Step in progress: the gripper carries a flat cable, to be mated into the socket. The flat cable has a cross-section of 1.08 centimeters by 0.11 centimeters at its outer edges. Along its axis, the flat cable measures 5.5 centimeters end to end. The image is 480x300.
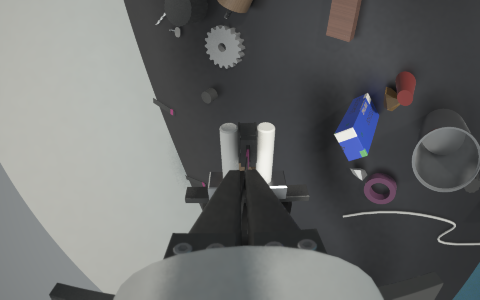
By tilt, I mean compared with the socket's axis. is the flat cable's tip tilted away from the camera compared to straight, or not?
no
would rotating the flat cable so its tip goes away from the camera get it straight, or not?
yes
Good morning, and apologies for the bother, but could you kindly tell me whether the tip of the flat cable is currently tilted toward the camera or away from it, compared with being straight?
Toward
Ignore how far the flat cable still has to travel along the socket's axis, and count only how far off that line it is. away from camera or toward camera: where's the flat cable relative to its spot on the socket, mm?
toward camera, 3 mm
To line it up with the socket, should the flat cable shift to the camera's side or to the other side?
the other side
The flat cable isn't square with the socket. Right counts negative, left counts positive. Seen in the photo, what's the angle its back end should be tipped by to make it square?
-8°
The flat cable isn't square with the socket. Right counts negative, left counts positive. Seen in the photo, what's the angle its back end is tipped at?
8°
